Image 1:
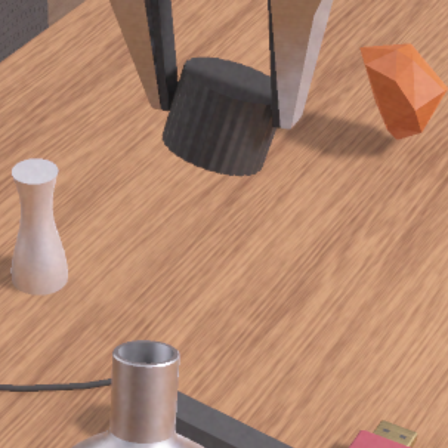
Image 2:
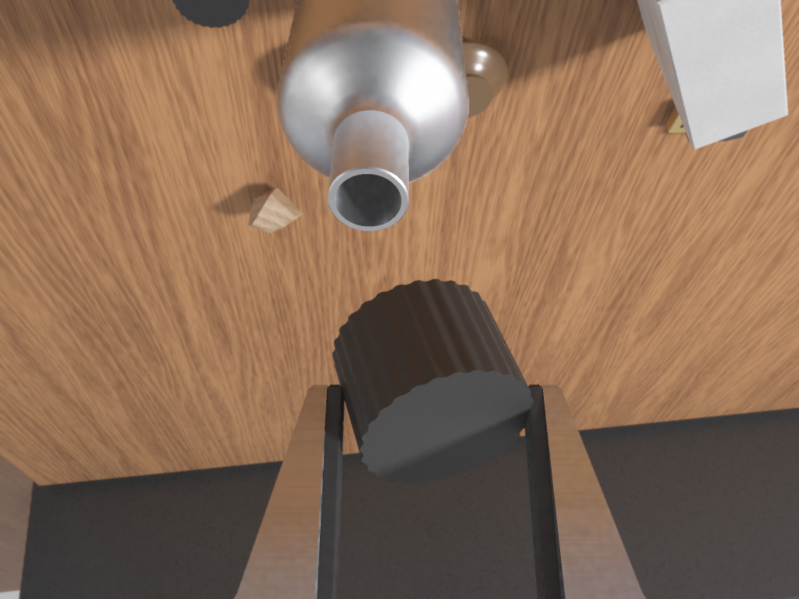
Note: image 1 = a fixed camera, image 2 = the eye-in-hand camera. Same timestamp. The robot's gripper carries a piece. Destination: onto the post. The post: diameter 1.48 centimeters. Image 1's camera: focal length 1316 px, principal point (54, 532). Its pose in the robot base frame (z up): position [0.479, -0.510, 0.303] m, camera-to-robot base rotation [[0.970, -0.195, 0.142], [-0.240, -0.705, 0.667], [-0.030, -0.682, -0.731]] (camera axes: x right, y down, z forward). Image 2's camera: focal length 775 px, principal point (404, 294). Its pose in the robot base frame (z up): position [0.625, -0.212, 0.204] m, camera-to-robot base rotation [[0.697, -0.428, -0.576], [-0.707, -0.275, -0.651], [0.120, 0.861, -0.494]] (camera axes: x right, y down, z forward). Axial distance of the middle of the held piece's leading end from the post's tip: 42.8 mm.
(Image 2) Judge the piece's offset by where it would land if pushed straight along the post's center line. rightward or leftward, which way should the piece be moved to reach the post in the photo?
leftward
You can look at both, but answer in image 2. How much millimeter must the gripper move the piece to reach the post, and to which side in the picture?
7 mm to the left
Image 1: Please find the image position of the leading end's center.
(212, 150)
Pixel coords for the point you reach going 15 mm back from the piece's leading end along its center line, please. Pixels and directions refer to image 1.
(236, 80)
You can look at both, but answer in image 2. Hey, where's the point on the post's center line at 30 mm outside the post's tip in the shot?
(361, 321)
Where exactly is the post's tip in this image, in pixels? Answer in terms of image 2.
(368, 201)
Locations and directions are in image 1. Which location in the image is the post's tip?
(146, 352)
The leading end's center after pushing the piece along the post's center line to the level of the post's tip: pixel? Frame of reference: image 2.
(410, 153)
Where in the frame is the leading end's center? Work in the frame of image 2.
(412, 339)
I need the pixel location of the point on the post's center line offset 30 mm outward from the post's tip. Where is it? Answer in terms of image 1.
(152, 218)
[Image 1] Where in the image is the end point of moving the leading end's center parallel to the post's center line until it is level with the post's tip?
(198, 345)
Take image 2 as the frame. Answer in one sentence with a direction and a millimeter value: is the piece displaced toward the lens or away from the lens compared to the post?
It is displaced 10 mm toward the lens.
